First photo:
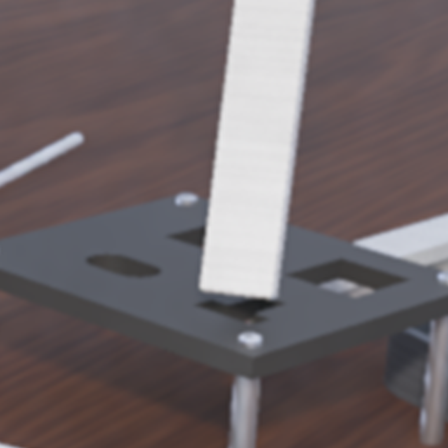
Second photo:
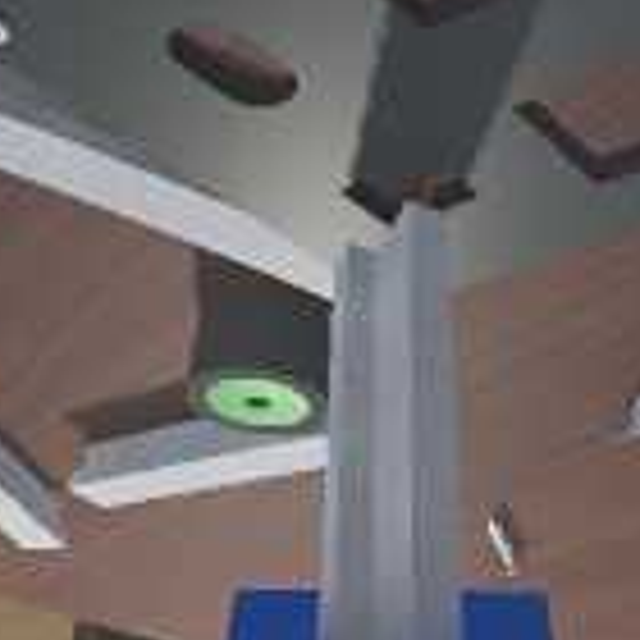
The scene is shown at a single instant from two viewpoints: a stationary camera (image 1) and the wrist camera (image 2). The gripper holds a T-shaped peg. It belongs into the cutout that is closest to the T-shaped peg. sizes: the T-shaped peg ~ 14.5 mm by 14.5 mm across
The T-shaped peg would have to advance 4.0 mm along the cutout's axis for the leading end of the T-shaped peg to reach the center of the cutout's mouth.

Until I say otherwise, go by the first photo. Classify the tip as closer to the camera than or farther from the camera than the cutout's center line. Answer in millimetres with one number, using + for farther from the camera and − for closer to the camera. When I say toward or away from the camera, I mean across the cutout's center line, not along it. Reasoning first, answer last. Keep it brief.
The first photo: tip at x=244, y=295, cutout at x=248, y=307
The second photo: tip at x=404, y=242, cutout at x=419, y=201
Let g be the gap along the axis, d the offset away from the first photo's camera, and s the offset to the right in the first photo
s ≈ -0.9 mm
In the first photo it looks 2.3 mm out along the axis: 0.95 g + 0.31 d = 2.3
In the second photo it looks 6.0 mm out along the axis: 0.82 g - 0.58 d + 0.07 s = 6.0
Solving: g = 4.0 mm, d = -4.8 mm
=> -4.8
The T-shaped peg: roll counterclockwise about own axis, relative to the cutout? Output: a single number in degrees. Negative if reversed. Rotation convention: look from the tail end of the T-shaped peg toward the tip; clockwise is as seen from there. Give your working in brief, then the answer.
Across its tip, its midline runs from x=212, y=291 to x=277, y=299
Matched to the cutout, that would run from x=218, y=292 to x=270, y=298
So it's rolled about 25° counterclockwise
=> 25
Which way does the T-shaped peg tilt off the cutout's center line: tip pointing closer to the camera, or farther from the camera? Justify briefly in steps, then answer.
If it were straight, the T-shaped peg would be seen about 72° from end-on
It's seen about 90° from end-on
Its tail end leans 90 - 72 = 18° farther from the camera, so its tip points closer to the camera
=> Closer
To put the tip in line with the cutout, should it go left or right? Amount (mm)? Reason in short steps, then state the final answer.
Tip at x=244, y=295, cutout at x=248, y=307
Gap along the axis ≈ 4.0 mm
Pushed straight in, it lands at x=243, y=314
Its miss has a component of 4.5 px left
Scale that way ≈ 4.97 px/mm
Offset = 4.5 / 4.97 = 0.9 mm
=> 0.9 mm right
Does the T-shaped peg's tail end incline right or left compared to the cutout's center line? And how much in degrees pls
3° right
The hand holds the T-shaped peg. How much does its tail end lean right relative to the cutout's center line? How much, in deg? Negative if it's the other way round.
3
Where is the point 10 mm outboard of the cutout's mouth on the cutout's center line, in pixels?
x=251, y=259
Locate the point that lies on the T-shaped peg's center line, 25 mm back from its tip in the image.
x=260, y=170
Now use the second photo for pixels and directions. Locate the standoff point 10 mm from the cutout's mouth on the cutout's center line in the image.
x=412, y=261
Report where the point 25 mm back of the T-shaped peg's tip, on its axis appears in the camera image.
x=405, y=368
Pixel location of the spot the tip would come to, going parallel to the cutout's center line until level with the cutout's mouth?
x=407, y=219
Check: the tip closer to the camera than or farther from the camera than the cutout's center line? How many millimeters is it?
4.7 mm farther
